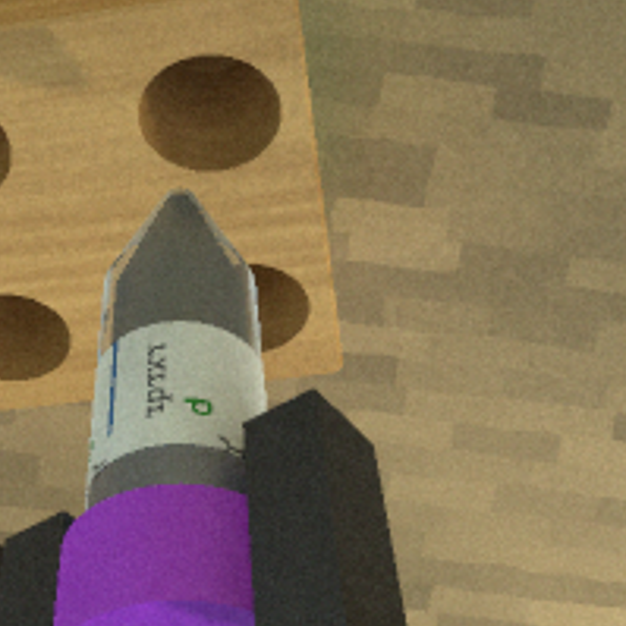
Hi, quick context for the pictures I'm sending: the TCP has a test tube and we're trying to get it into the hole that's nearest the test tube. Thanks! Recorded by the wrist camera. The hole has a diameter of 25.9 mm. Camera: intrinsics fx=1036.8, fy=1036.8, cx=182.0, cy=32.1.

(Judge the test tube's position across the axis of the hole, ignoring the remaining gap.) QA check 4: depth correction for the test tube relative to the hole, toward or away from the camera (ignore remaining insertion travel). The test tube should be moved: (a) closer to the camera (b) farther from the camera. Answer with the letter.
a
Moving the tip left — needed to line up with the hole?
No
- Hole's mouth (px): [209, 115]
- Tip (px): [179, 201]
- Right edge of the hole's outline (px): [281, 113]
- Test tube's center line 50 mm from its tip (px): [179, 465]
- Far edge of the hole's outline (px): [210, 171]
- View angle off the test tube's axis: 41°
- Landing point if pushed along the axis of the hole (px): [179, 132]
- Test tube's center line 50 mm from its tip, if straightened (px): [179, 465]
